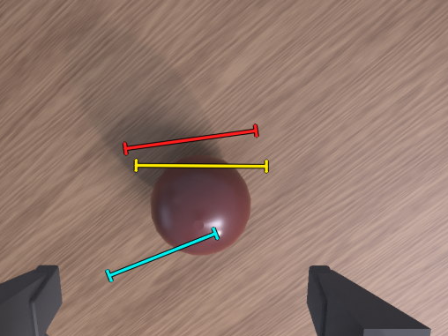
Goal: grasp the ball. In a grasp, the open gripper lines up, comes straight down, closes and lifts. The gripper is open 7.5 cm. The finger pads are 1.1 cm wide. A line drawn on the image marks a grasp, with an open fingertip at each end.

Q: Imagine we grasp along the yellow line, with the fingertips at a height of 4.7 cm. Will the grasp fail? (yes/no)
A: yes
